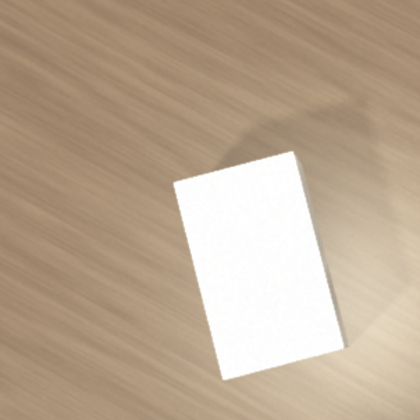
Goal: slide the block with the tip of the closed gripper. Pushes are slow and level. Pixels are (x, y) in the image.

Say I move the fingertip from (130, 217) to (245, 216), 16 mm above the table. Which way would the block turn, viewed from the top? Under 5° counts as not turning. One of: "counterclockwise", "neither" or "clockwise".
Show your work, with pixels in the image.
In the image, it goes mostly right.
The center of mass is at (264, 267).
The push's line passes above the center of mass.
Pushing right, above the center of mass, turns it clockwise.
Answer: clockwise
